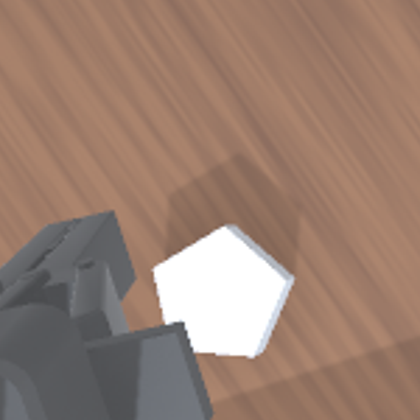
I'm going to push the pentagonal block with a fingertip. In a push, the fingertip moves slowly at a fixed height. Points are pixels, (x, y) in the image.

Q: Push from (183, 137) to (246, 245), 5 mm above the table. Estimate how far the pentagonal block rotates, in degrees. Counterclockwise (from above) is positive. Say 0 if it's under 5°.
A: -28
